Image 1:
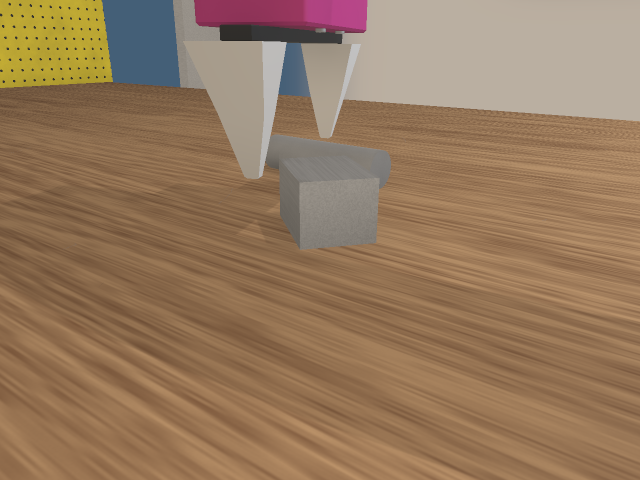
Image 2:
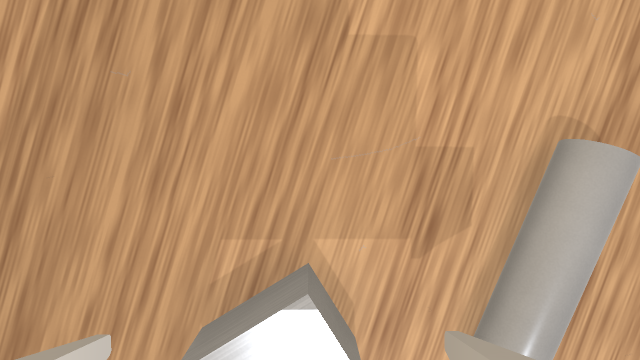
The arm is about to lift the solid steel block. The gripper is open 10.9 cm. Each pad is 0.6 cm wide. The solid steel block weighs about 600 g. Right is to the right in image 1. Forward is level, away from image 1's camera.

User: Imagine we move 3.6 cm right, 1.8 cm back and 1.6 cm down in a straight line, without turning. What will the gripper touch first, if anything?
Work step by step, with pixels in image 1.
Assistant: Path of the gripper's tip: (296, 154) to (364, 192)
Height above the table: 4.0 cm to 2.3 cm
Nothing is in the way.
Answer: Nothing
